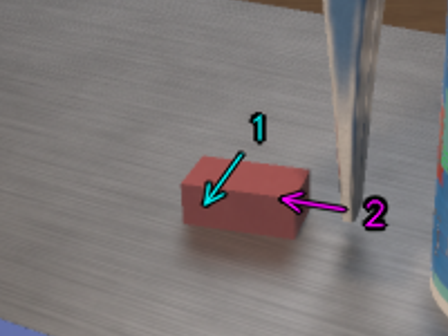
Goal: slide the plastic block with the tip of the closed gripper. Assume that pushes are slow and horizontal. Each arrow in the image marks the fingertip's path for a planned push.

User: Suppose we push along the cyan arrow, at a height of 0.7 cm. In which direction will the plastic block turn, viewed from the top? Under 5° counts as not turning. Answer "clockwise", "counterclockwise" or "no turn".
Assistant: counterclockwise
